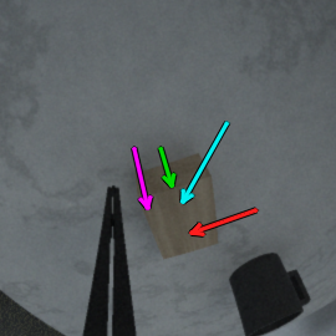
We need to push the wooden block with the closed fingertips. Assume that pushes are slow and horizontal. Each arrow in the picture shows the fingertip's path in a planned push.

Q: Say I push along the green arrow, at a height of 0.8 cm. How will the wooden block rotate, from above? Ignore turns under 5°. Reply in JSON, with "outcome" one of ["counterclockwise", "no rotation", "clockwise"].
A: {"outcome": "no rotation"}
